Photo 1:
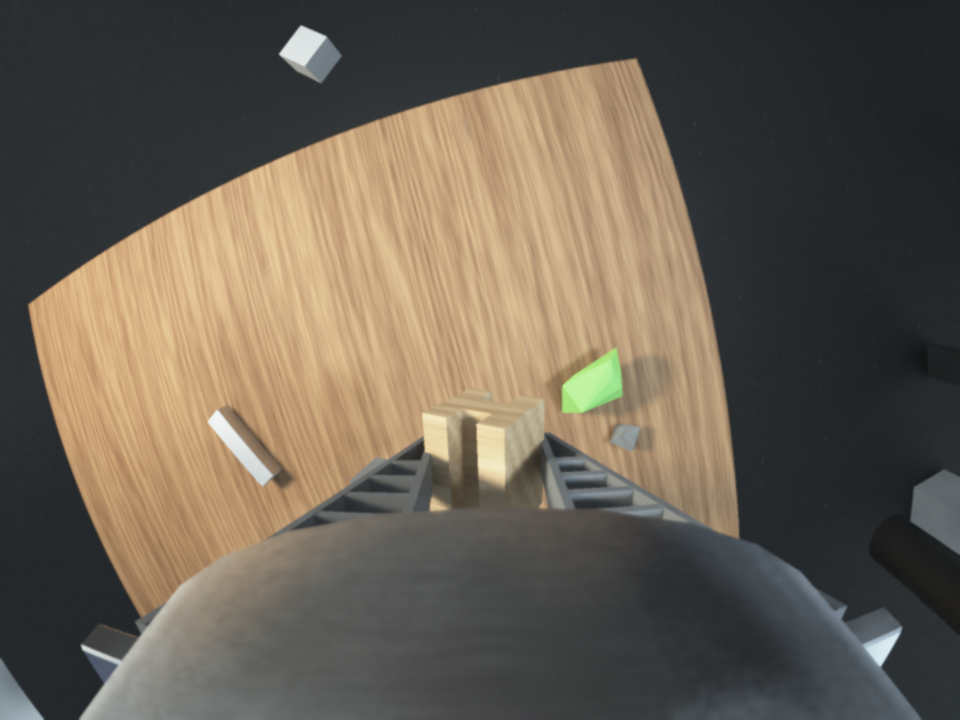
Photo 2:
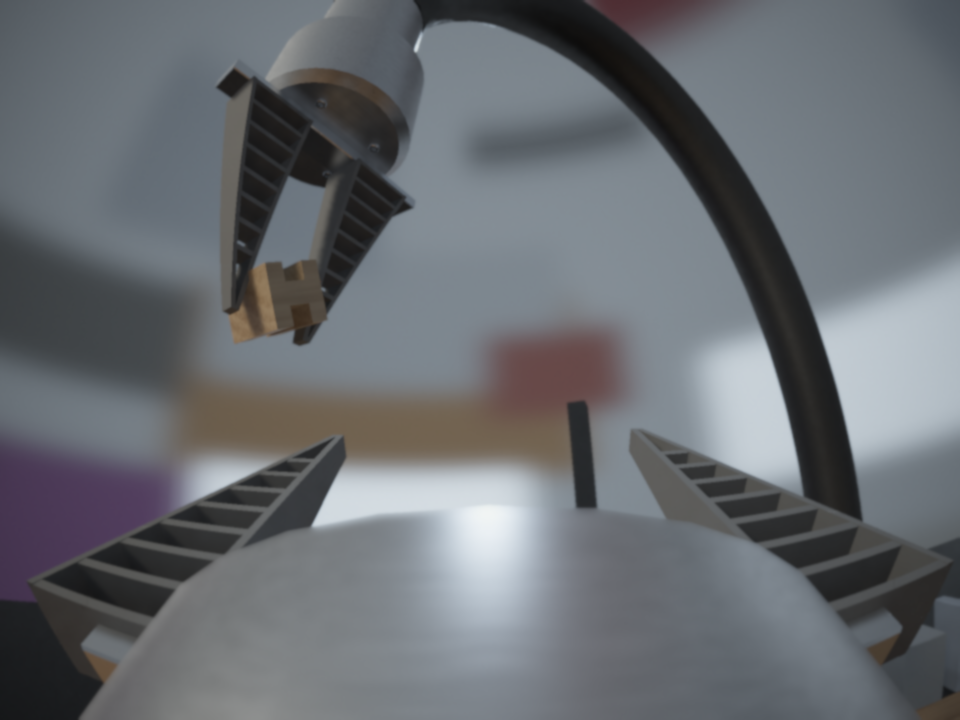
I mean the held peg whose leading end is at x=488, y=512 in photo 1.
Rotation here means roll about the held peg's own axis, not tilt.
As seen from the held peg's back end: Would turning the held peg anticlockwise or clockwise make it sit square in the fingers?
anticlockwise

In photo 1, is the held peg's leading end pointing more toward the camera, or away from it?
away

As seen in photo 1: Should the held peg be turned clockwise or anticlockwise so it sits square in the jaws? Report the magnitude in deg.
anticlockwise, 30.1°

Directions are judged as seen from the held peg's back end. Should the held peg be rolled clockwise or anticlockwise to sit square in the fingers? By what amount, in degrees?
anticlockwise, 30.1°

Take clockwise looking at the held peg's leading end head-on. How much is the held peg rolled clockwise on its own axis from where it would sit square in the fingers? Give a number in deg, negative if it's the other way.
-30.1
